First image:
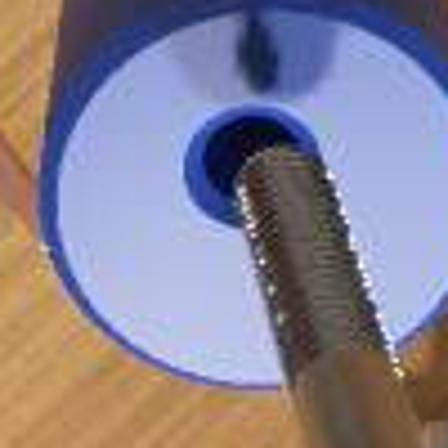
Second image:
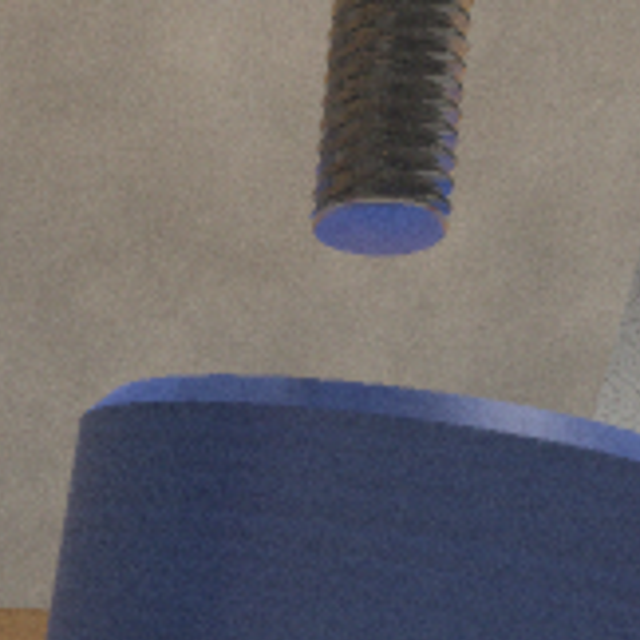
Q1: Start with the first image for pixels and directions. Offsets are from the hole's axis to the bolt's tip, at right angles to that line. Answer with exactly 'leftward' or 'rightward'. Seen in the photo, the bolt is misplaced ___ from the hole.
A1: rightward
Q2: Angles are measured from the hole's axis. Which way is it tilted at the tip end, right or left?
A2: left
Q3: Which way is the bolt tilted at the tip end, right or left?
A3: Left
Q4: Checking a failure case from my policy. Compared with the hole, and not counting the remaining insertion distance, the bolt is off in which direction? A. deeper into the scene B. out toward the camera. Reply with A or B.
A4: B
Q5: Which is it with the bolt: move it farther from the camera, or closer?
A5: Move it farther from the camera, 4 mm.
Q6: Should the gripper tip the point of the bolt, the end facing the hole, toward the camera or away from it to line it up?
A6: Away from it
